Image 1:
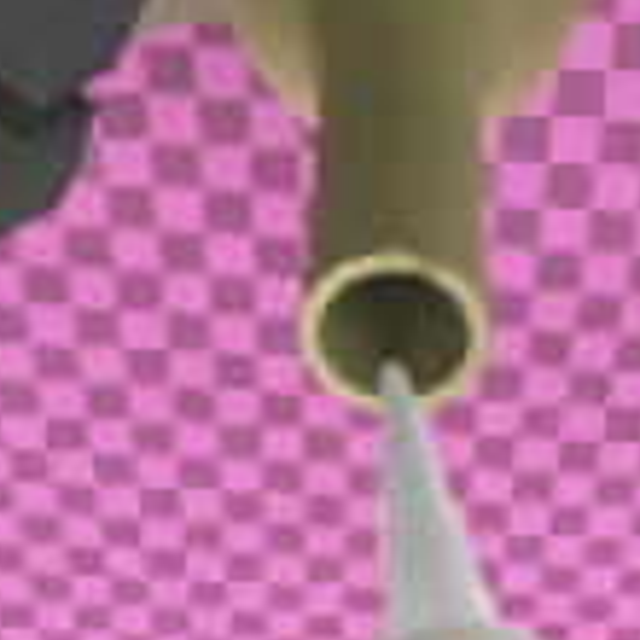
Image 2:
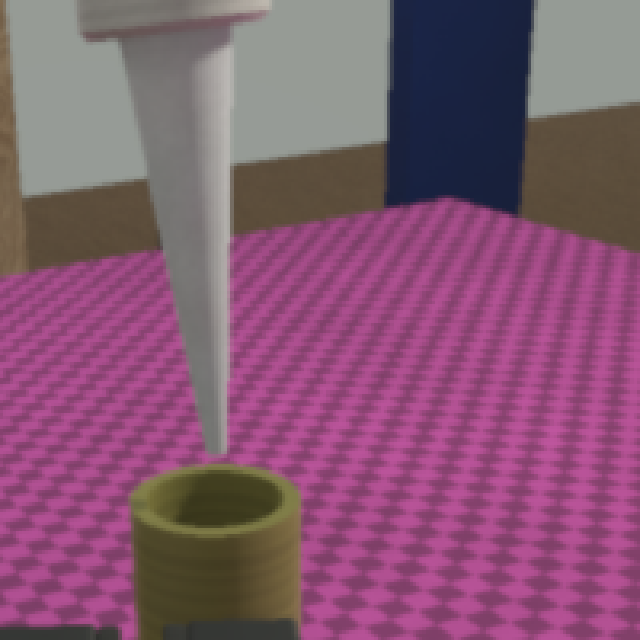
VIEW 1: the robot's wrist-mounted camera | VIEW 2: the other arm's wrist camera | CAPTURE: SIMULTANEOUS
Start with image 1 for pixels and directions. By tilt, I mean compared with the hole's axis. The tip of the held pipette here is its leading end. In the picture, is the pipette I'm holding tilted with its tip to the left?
Yes
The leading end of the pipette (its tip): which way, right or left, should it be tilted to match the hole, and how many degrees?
Right, 7.3°
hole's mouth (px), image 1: (394, 337)
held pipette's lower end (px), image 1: (392, 373)
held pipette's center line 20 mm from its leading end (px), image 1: (416, 502)
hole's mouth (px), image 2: (214, 498)
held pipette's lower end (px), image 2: (216, 452)
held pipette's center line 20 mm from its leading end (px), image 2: (199, 278)
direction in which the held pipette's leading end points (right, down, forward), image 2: [0.12, 0.93, 0.34]
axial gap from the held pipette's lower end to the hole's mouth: 5.6 mm
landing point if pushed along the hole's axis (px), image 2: (217, 497)
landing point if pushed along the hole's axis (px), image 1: (393, 340)
